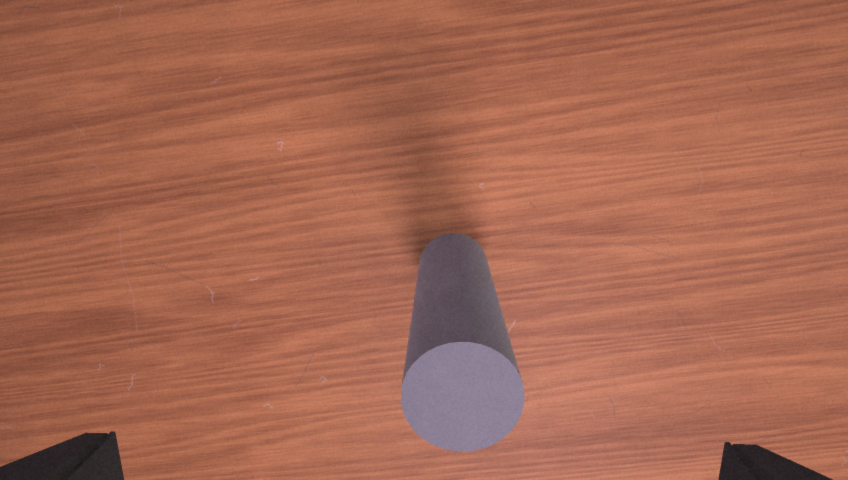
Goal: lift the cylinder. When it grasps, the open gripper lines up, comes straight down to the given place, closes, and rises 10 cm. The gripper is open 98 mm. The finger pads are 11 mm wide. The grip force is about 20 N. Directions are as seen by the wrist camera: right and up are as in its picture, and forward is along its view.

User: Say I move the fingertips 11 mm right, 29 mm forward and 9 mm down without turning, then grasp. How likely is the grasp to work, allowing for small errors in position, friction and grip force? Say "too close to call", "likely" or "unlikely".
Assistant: too close to call
